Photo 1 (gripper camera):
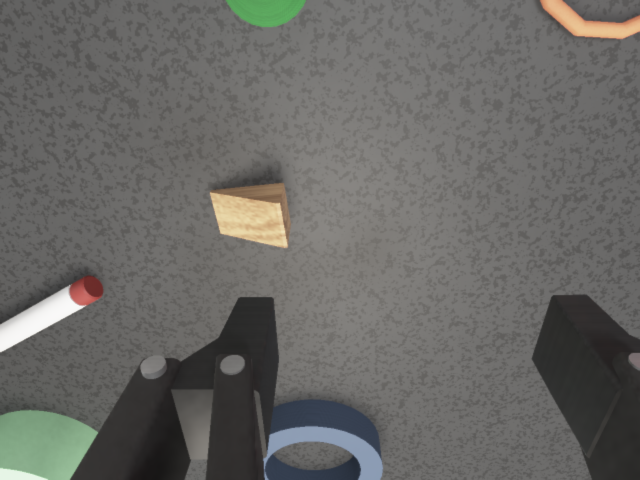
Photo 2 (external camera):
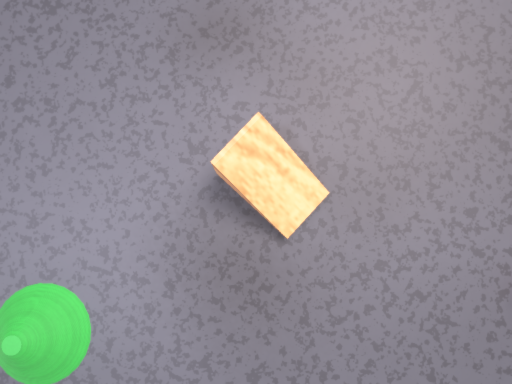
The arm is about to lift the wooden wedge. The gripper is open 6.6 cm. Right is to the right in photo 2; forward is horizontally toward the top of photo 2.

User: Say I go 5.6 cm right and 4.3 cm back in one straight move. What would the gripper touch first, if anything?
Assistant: Nothing
